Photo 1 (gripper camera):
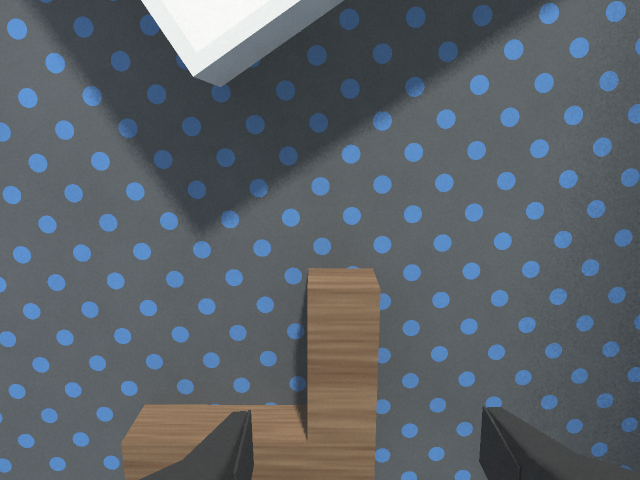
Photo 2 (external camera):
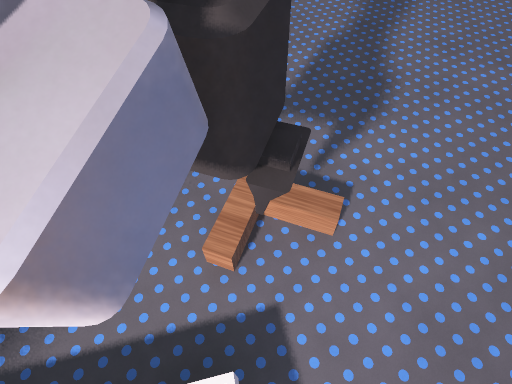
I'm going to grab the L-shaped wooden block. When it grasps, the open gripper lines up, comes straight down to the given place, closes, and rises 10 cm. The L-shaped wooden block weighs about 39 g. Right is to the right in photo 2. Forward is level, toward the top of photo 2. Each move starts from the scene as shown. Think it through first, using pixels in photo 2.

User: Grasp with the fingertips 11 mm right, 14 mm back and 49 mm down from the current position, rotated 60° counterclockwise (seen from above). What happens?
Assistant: Open fingertips: [210, 272] and [269, 227]
Their height above the table: 11 mm
Way in: clear.
The fingers overlap it by 11 mm from their tips.
They meet a corner or a slope.
That's too steep for friction to hold.
Answer: It slips out as the fingers close.

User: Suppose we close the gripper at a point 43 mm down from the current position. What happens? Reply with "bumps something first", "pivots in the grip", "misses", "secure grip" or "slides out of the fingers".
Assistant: Open fingertips: [192, 217] and [260, 237]
Their height above the table: 18 mm
Way in: clear.
The fingers overlap it by 4 mm from their tips.
Width at the pads: 22 mm
Once gripped, the pads press on it head-on.
Weight: about 39 g
Center of mass: [266, 212], 32 mm horizontally from the middle of where it's gripped
The pads can hold that.
Answer: secure grip

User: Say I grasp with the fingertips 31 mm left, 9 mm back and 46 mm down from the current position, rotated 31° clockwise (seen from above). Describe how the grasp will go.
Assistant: Open fingertips: [163, 216] and [203, 267]
Their height above the table: 14 mm
Way in: clear.
The fingers overlap it by 8 mm from their tips.
They only catch its edge, so the first finger pushes it aside.
Answer: A finger catches its edge, and pushes it aside.
